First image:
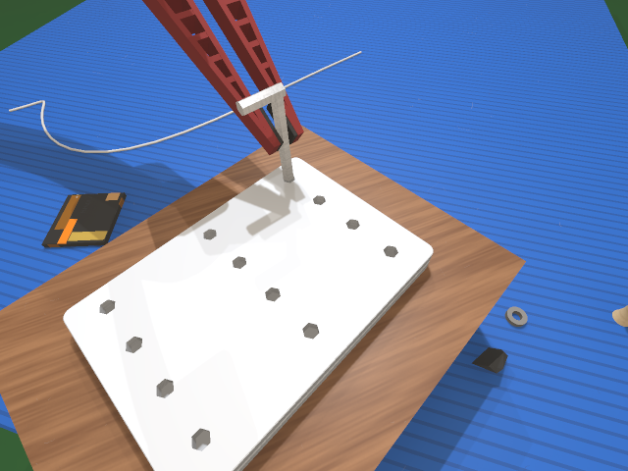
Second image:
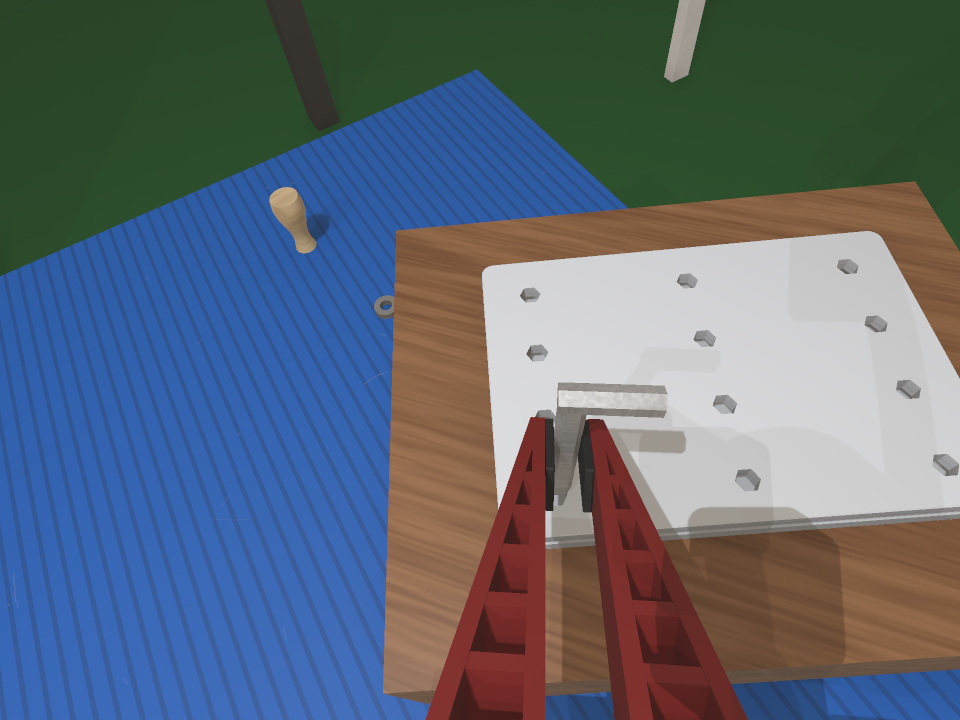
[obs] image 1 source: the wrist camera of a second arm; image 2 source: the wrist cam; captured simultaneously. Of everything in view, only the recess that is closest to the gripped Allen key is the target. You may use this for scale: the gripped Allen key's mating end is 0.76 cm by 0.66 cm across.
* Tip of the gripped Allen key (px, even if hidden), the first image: (288, 177)
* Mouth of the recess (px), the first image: (289, 178)
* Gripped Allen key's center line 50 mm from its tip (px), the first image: (278, 109)
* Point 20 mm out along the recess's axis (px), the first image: (286, 155)
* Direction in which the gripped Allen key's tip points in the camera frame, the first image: [0.03, 0.59, 0.81]
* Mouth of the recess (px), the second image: (554, 495)
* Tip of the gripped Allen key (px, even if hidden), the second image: (559, 485)
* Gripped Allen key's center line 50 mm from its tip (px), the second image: (570, 417)
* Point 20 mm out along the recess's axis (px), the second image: (556, 472)
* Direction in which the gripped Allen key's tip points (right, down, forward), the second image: [0.06, 0.52, 0.85]
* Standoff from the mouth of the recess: 0.0036 m
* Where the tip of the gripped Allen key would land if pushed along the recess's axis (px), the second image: (559, 489)
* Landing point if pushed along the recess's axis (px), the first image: (288, 181)

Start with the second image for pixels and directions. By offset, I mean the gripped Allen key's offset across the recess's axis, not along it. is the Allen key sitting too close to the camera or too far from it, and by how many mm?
too far from the camera, 2.1 mm

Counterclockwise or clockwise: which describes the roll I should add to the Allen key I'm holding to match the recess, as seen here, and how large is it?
Counterclockwise, 7°.

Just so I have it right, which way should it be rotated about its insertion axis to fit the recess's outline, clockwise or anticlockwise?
Anticlockwise

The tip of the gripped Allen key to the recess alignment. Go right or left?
Left
